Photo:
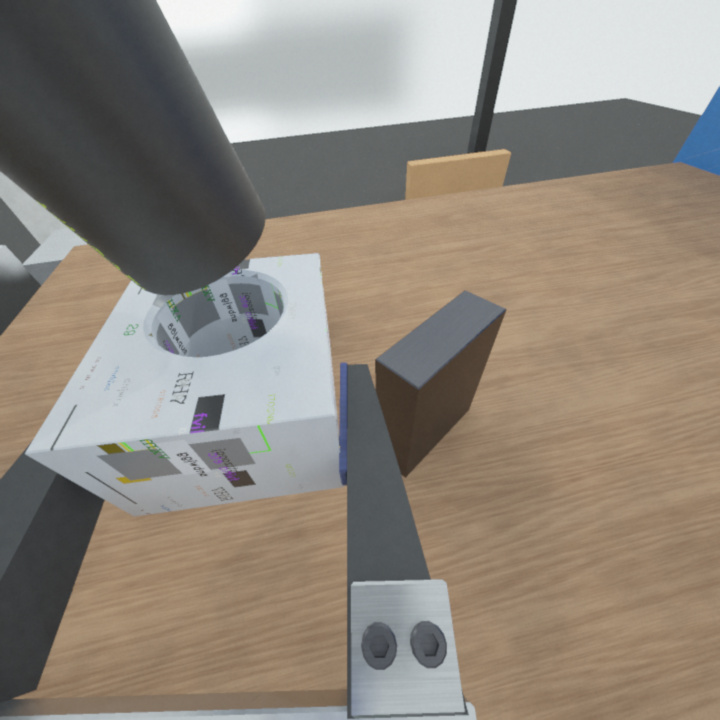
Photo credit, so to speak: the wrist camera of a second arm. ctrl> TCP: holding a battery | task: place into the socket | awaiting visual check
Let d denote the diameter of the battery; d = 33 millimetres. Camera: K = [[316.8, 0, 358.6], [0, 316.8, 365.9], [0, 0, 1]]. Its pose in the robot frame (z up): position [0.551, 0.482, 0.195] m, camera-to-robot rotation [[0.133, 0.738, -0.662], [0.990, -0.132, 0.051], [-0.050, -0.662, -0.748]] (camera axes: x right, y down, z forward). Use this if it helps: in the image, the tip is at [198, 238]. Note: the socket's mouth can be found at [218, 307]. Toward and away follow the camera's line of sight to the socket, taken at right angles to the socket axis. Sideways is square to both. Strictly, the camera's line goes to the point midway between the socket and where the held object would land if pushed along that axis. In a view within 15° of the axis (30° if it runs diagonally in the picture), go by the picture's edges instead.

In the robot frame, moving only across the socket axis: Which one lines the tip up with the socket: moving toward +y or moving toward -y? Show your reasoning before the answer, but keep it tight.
Move to the right ≈ -1.9 mm, along [-0.36, 0.93, -0.03]
Move away from the viewer ≈ -0.4 mm, along [-0.93, -0.36, 0.01]
y: -1.9 × 0.93 + -0.4 × -0.36 = -1.6 mm
Final answer: -y
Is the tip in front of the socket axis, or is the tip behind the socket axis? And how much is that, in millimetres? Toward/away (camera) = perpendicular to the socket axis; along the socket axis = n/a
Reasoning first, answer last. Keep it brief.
Tip at [198, 238], socket at [218, 307]
Gap along the axis ≈ 18.4 mm
Pushed straight in, it lands at [225, 304]
Its miss has a component of 0.8 px away from the viewer
Scale that way ≈ 2.16 px/mm
Offset = 0.8 / 2.16 = 0.4 mm
Final answer: Behind, 0.4 mm
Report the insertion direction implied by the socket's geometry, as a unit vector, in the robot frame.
[0.00, -0.03, -1.00]
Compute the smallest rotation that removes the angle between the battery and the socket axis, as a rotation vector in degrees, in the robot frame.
[-12, -13, 0]
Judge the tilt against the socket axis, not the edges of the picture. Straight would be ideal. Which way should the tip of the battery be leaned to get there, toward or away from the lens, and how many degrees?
Toward the lens, 8°
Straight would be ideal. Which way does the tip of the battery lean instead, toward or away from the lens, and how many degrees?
Away from the lens, 8°
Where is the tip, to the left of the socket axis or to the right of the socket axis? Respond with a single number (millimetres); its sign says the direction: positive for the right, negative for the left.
1.9
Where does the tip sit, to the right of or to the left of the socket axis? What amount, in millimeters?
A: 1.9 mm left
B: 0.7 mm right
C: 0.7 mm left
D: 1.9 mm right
D
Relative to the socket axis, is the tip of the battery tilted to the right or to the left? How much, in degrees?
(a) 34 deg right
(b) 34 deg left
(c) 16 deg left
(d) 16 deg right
d
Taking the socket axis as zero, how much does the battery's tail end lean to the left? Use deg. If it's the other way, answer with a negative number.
16
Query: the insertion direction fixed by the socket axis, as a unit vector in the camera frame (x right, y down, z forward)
[0.02, 0.67, 0.75]
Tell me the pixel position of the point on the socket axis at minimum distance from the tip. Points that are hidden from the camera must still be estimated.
[189, 241]
